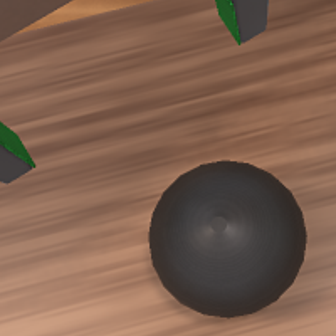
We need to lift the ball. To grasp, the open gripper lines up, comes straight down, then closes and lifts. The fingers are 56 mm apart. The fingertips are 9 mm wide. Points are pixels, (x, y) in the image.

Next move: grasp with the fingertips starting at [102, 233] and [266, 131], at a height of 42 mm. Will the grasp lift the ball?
No.
